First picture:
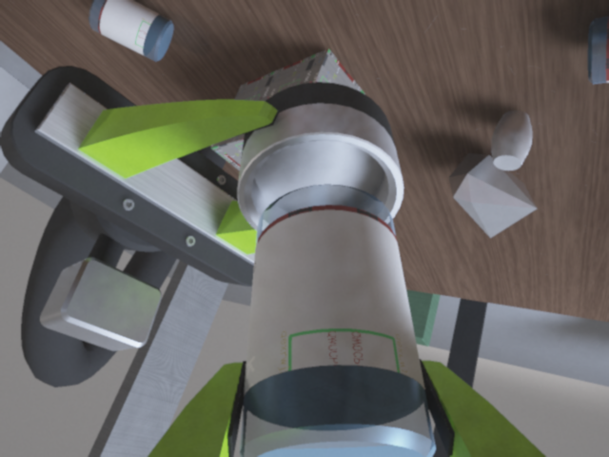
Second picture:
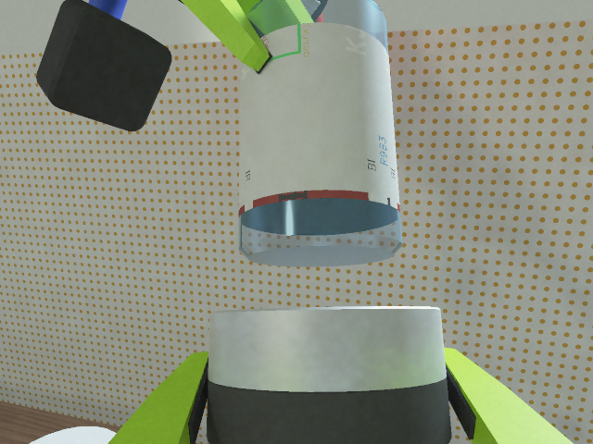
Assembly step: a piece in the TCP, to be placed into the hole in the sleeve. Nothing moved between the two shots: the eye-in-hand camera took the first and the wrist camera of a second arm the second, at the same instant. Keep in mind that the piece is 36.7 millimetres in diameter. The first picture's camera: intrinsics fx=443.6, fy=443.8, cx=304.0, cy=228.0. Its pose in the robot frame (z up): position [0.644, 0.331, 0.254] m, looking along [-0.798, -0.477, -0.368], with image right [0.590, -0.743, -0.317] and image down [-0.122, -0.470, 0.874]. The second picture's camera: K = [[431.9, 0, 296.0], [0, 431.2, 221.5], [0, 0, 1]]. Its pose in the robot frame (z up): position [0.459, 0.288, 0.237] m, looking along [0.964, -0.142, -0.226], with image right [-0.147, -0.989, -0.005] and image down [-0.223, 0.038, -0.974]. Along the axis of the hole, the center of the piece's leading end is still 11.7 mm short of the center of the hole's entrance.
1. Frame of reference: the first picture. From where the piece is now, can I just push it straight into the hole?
Yes. It's lined up and straight, so slide it straight in.
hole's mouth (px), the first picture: (320, 200)
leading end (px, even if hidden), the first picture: (324, 228)
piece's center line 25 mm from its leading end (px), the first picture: (329, 308)
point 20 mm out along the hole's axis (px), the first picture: (322, 255)
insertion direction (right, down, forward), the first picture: [-0.01, -0.76, 0.65]
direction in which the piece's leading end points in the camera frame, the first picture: [-0.01, -0.76, 0.65]
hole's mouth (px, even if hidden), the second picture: (323, 310)
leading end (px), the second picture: (319, 258)
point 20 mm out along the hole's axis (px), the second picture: (320, 220)
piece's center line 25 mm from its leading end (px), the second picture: (316, 154)
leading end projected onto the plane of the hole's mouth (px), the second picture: (321, 310)
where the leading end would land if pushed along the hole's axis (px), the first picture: (323, 197)
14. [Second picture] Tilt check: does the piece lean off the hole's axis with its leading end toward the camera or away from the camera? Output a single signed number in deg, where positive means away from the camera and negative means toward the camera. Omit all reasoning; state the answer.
0.0
